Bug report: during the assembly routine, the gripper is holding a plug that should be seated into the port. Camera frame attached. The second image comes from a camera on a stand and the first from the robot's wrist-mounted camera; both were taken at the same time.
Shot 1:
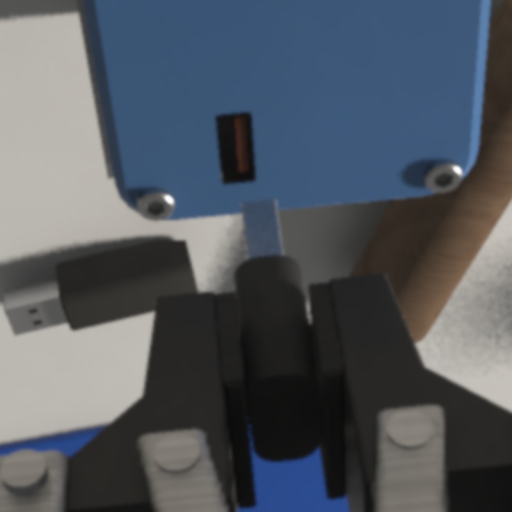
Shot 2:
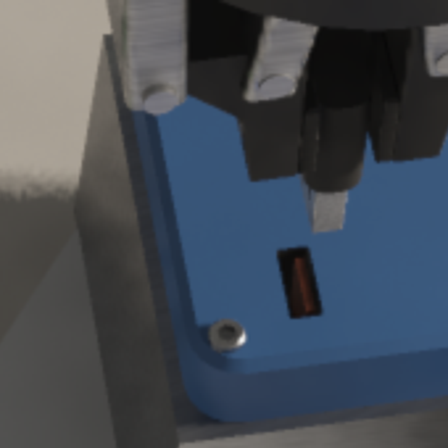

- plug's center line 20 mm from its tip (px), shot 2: (329, 113)
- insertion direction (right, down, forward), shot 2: [0.08, 0.44, 0.90]
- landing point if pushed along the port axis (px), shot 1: (248, 140)
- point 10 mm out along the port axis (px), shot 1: (241, 195)
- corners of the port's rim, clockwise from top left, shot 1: (214, 114), (251, 111), (256, 181), (221, 184)
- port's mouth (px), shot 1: (236, 149)
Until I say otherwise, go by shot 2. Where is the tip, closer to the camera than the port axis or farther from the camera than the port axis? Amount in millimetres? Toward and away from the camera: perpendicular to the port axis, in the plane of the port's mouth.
2 mm farther
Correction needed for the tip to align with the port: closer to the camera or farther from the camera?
closer
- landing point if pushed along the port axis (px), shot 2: (310, 273)
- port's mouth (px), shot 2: (299, 282)
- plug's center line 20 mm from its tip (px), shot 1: (275, 347)
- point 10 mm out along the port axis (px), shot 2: (303, 244)
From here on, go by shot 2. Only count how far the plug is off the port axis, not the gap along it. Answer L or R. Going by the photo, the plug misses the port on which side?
R
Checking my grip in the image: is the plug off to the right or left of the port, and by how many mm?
Right, 1 mm
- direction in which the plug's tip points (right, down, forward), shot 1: [-0.08, -0.72, 0.69]
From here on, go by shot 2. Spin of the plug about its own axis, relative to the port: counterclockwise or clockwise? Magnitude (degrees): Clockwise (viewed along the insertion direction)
0°
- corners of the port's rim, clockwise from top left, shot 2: (275, 249), (308, 245), (324, 315), (290, 319)
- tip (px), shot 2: (319, 198)
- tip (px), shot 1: (260, 234)
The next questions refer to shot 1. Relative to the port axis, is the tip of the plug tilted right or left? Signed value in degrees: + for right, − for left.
0
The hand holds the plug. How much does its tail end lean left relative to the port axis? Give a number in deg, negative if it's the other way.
0
